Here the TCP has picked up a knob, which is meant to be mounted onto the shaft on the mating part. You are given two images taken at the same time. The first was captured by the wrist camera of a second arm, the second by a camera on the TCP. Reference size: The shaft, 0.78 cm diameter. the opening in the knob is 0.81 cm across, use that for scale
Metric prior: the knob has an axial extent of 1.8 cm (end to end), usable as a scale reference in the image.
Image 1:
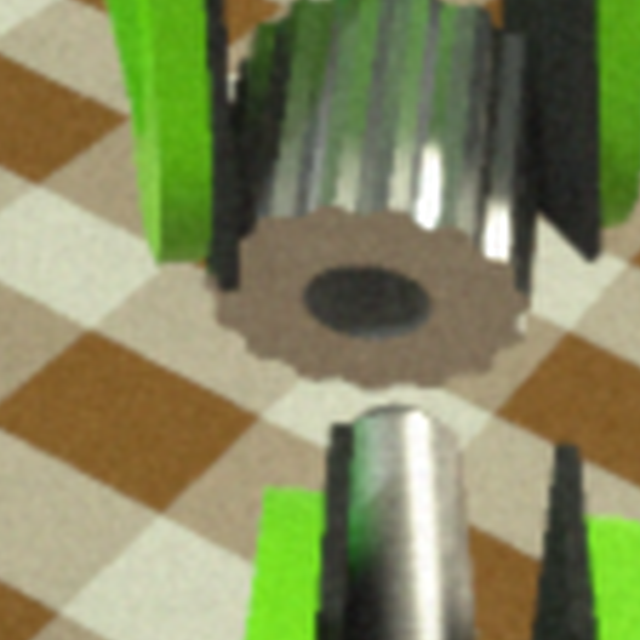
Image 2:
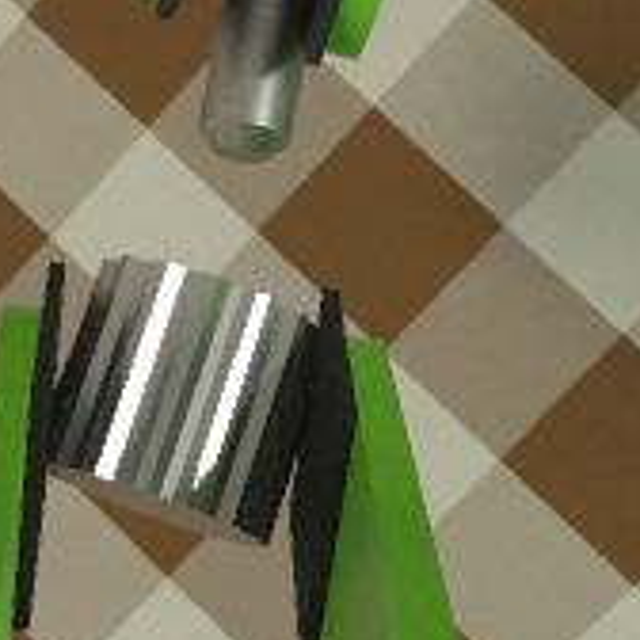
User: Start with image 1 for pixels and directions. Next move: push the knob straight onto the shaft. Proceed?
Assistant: Not yet. Tilt the knob's rear end 8° to the left, pivoting on its leading end. Shift the knob 1.0 mm to the right and 4.8 mm toward the viewer. Then slide it straight on.
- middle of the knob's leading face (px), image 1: [367, 302]
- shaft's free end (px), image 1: [391, 424]
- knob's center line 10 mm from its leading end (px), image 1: [382, 174]
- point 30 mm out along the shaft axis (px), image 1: [366, 24]
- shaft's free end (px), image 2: [240, 154]
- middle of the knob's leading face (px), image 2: [216, 303]
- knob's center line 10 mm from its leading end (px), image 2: [177, 416]
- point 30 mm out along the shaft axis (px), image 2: [174, 516]
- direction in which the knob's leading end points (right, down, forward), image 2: [0.34, -0.90, 0.27]
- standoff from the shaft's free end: 11.7 mm
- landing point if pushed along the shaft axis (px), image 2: [240, 171]
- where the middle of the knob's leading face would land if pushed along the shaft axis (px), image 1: [376, 466]

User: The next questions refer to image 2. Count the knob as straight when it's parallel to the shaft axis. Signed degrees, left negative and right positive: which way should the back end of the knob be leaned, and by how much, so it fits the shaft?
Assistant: +8°
